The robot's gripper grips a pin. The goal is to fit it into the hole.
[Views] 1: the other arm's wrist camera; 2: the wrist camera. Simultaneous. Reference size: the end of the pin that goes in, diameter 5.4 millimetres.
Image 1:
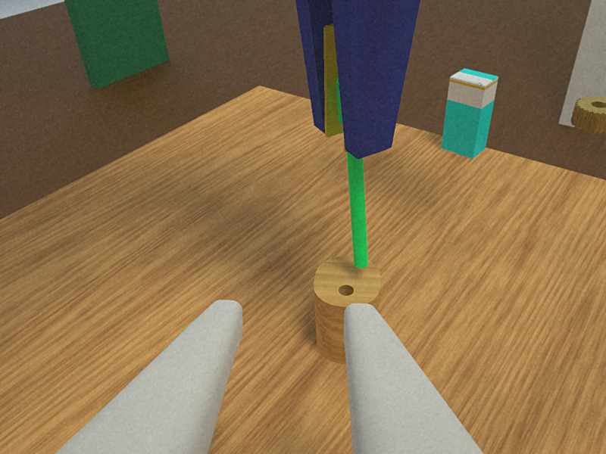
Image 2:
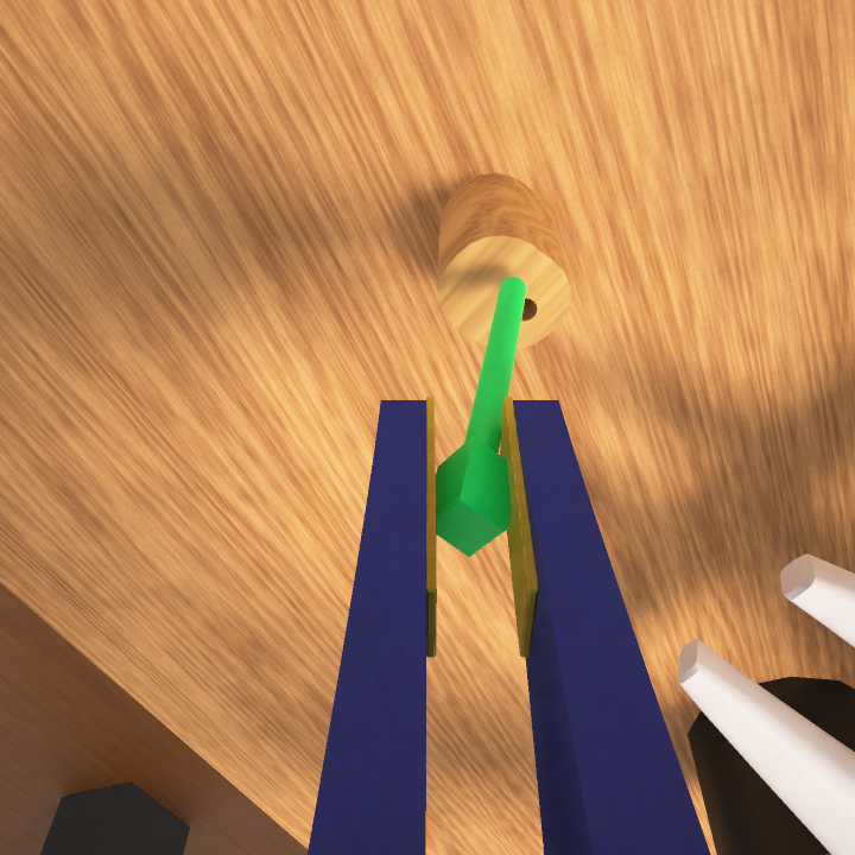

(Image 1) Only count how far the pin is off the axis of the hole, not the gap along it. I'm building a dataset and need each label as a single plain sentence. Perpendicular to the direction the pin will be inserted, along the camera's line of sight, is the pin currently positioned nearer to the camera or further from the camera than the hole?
It is positioned further from the camera.
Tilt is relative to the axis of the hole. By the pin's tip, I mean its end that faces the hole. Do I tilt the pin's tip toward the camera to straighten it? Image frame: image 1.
No.
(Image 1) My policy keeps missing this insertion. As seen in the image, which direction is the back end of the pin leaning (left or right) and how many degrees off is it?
Left, 3.7 degrees
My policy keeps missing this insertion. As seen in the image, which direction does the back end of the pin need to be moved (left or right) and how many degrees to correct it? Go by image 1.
Right, 3.7 degrees
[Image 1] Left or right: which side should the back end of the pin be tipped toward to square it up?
Right
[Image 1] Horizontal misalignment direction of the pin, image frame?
right
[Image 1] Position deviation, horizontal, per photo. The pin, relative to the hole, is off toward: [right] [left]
Right
